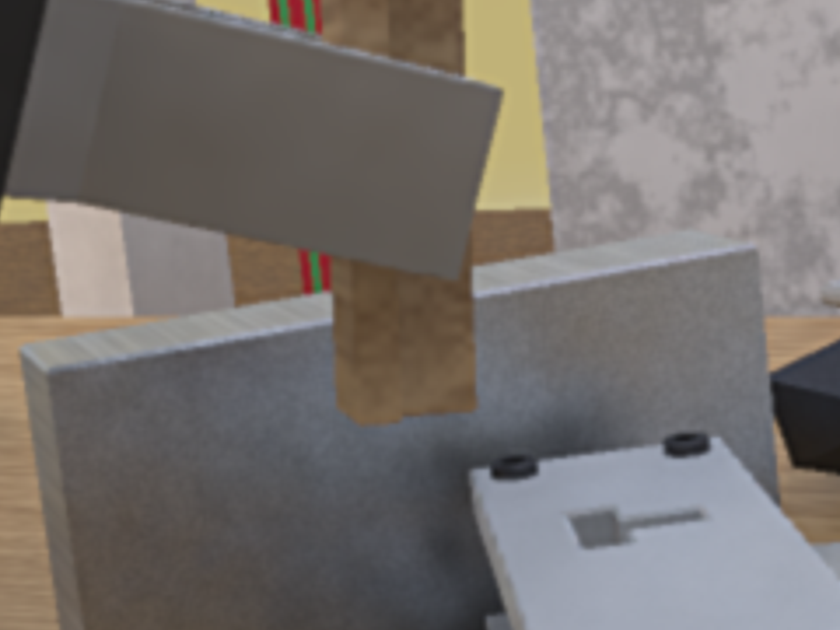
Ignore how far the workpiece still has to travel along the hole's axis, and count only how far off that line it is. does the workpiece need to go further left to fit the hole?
no

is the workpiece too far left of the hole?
yes

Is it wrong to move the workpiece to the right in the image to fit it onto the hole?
No

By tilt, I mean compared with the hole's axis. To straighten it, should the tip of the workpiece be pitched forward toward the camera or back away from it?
The tip should be pitched back away from the camera.

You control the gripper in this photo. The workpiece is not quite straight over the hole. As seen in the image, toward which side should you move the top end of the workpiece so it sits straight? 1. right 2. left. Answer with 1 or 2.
2

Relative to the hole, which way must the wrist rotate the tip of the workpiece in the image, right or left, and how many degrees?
Right, 4.2 degrees
